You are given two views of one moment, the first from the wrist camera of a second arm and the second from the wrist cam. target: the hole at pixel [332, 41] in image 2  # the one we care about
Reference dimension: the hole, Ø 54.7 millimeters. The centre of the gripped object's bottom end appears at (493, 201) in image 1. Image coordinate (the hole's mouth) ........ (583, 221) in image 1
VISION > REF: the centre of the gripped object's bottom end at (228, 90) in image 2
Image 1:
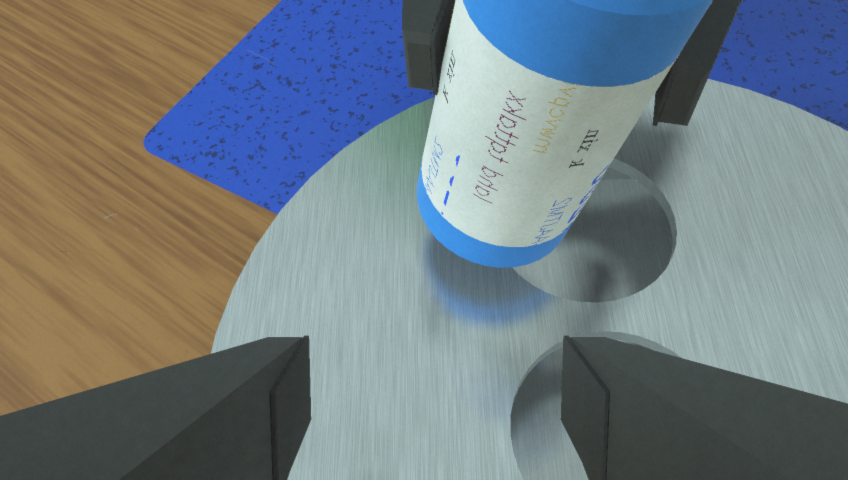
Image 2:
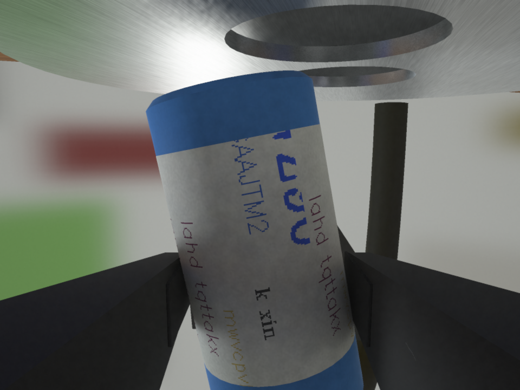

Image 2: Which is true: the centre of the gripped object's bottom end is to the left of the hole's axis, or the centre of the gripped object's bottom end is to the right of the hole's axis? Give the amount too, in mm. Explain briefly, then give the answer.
Leading end at (228, 90), hole at (332, 41)
Gap along the axis ≈ 11.2 mm
Pushed straight in, it lands at (228, 46)
Its miss has a component of 104.5 px left
Scale that way ≈ 3.84 px/mm
Offset = 104.5 / 3.84 = 27.2 mm
Answer: 27.2 mm left
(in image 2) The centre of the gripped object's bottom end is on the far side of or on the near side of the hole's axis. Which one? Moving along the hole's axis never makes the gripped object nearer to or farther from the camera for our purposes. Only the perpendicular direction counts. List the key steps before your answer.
Image 2: leading end at (228, 90), hole at (332, 41)
Image 1: leading end at (493, 201), hole at (583, 221)
Let g be the gap along the axis, d the offset away from image 2's camera, and s the offset to the right in image 2
s ≈ -27.2 mm
In image 2 it looks 11.2 mm out along the axis: 0.97 g + 0.22 d + 0.03 s = 11.2
In image 1 it looks -0.4 mm out along the axis: 0.58 g - 0.81 d + 0.11 s = -0.4
Solving: g = 11.3 mm, d = 4.9 mm
Answer: Far side
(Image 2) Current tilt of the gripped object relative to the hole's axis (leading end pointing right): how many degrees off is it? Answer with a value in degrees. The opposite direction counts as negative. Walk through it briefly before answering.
Leading end at (228, 90)
50 mm back along its center line: (263, 263)
If it were straight, that would be at (230, 266)
The difference has a component of 32.5 px right
At about 3.43 px/mm, that's 32.5 / 3.43 = 9.5 mm
Its back end leans asin(9.5 / 50) = 11° that way, so its leading end points left
Answer: -11
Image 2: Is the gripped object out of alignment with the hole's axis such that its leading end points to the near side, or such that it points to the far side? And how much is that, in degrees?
1° to the near side
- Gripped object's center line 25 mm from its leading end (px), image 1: (514, 149)
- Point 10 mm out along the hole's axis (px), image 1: (588, 202)
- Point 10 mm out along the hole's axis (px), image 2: (331, 82)
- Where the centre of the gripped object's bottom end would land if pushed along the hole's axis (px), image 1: (491, 222)
